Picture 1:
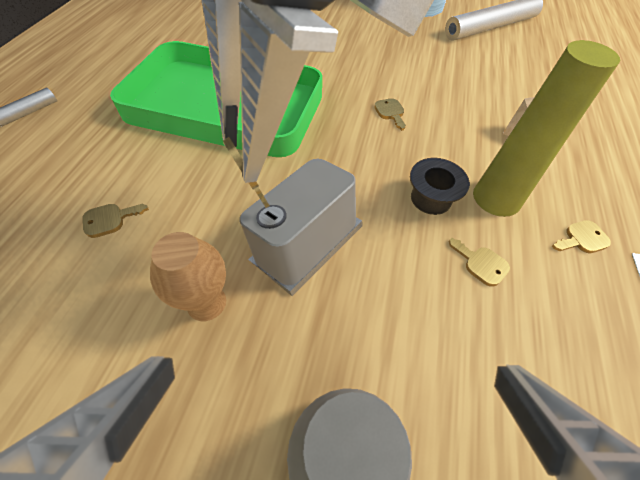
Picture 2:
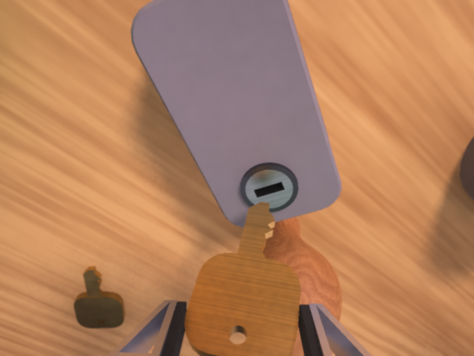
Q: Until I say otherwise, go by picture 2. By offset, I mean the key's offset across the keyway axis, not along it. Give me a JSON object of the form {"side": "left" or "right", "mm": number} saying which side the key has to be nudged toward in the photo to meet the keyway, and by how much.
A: {"side": "right", "mm": 1.3}

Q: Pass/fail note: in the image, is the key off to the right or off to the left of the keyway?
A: Off to the left

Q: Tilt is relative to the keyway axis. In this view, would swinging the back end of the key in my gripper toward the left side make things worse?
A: Yes

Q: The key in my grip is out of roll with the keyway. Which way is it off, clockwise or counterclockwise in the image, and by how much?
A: Clockwise, by 22°.

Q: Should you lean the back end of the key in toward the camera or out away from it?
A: toward

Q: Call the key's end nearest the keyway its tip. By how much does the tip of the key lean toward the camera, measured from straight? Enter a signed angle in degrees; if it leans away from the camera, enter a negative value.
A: 11°
